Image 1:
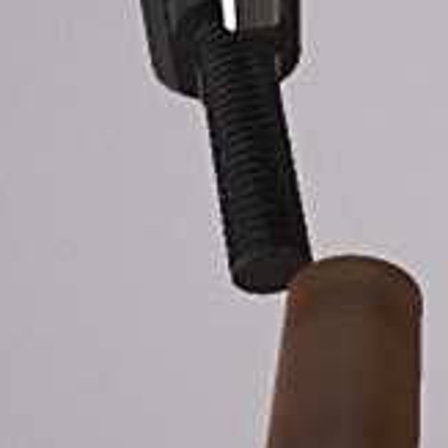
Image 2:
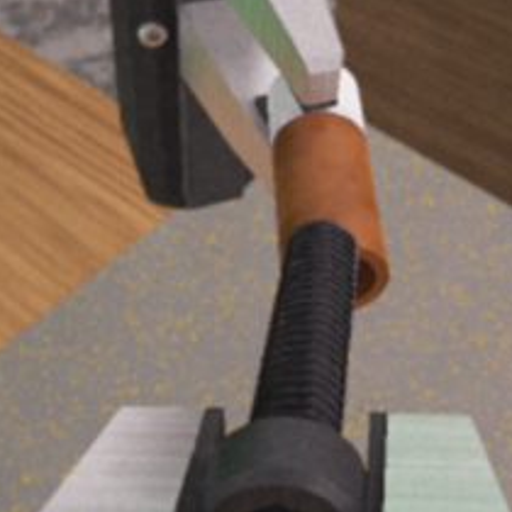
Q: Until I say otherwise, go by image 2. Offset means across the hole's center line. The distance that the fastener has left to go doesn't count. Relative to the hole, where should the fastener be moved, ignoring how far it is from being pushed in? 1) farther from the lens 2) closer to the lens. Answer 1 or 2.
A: 1
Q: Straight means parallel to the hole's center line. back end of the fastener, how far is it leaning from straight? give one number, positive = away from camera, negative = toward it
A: -16°
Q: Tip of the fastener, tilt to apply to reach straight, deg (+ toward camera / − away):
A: 16°
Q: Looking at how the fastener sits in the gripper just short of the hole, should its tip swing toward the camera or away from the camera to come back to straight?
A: Its tip should swing 16° toward the camera.
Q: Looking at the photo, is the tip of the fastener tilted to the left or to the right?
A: To the right.
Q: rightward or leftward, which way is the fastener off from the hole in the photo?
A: leftward
